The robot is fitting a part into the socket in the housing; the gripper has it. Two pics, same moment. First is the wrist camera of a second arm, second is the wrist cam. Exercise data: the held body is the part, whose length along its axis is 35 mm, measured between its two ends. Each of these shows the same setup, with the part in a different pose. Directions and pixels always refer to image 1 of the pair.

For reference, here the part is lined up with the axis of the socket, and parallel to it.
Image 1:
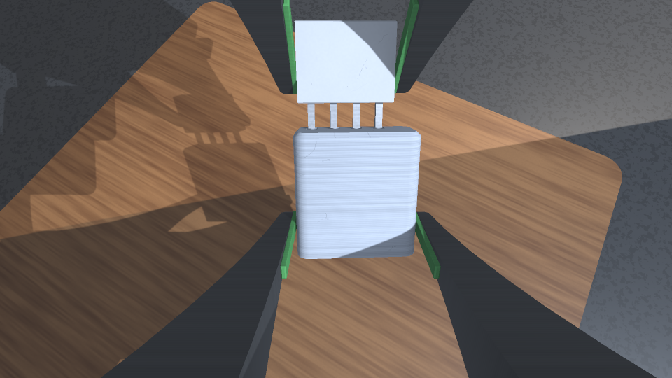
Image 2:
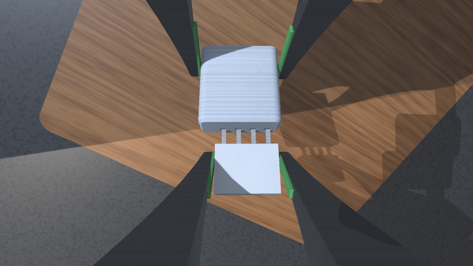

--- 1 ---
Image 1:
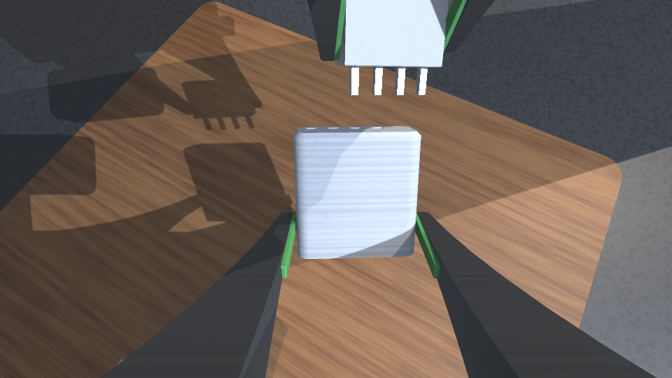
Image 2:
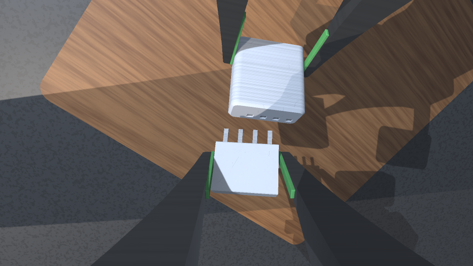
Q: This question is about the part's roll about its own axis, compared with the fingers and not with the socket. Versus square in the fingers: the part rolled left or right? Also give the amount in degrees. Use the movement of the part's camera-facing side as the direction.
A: Right, 4 degrees
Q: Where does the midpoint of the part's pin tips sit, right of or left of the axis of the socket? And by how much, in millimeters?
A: Right, 15 mm
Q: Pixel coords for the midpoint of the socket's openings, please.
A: x=345, y=128
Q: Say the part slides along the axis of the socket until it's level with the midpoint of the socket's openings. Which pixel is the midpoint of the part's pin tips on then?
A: x=386, y=129
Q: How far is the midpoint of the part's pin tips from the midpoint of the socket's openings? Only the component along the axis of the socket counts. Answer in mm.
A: 12 mm

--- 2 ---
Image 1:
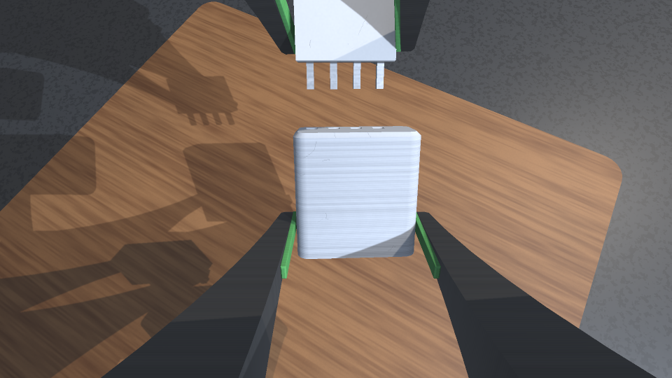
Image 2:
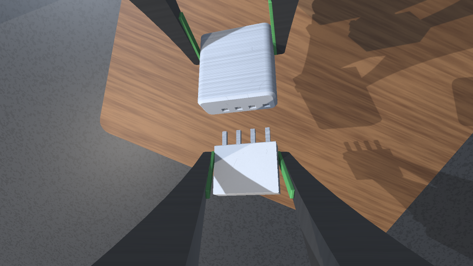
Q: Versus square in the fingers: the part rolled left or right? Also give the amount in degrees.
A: Right, 15 degrees
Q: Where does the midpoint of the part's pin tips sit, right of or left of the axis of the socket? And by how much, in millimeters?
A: 0 mm
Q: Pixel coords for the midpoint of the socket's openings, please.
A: x=345, y=128
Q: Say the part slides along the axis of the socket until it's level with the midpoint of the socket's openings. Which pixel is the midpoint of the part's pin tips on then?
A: x=345, y=128
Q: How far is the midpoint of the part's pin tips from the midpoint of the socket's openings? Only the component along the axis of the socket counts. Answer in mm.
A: 14 mm
